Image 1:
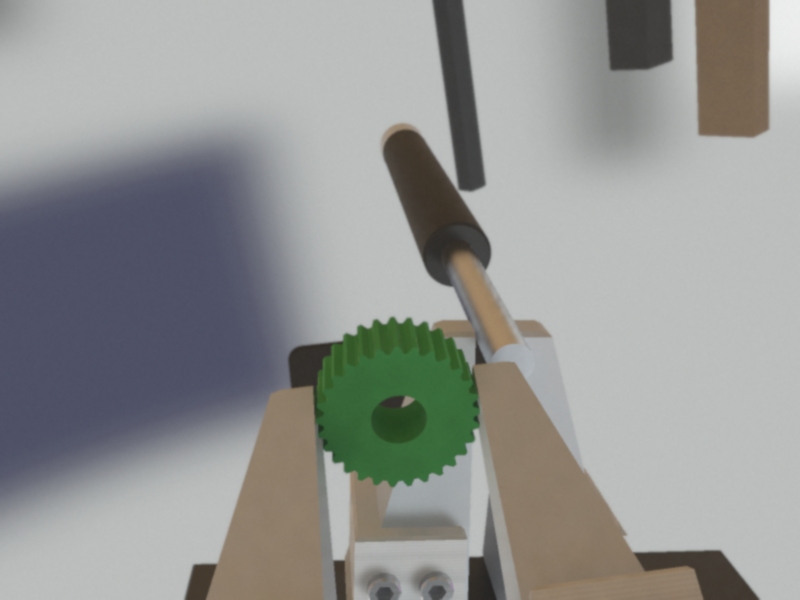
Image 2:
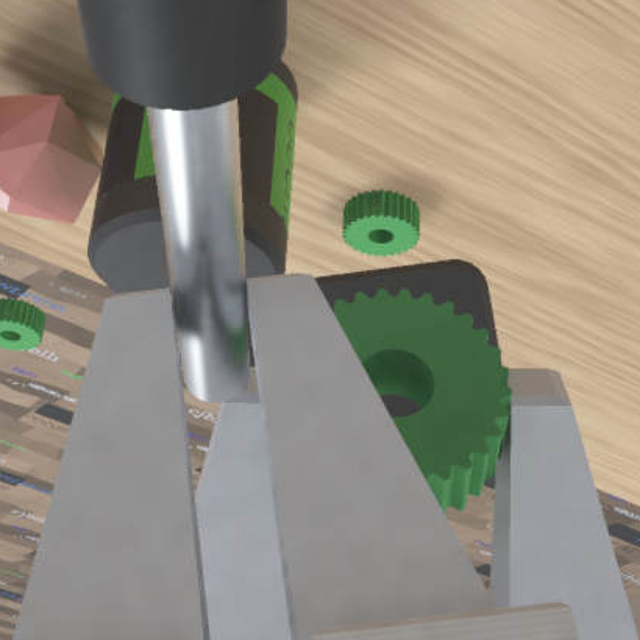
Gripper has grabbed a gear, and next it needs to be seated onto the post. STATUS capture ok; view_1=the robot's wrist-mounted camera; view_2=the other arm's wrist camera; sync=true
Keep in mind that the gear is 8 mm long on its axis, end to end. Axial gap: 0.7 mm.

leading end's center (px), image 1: (394, 385)
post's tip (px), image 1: (512, 364)
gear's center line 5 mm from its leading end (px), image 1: (397, 405)
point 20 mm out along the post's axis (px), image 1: (551, 442)
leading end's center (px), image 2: (395, 382)
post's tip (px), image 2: (216, 372)
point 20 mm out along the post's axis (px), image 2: (224, 463)
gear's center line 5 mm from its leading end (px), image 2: (393, 409)
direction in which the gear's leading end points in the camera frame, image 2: [-0.10, -0.63, -0.77]
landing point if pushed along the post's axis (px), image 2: (395, 379)
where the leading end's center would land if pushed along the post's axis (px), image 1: (394, 383)
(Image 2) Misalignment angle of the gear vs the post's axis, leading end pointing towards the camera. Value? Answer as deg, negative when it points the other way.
-2
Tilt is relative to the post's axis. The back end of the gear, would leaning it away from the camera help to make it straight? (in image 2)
Yes
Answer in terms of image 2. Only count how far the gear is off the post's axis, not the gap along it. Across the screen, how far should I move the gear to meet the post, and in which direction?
17 mm to the left
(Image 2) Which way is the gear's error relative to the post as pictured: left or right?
Right
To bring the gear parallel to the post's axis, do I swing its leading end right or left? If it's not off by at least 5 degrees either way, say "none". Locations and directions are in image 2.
none
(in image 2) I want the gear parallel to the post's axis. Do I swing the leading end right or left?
right
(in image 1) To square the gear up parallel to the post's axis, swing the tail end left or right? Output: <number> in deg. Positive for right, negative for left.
+2
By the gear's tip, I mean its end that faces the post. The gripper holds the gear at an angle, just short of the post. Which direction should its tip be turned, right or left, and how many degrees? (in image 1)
Left, 2 degrees
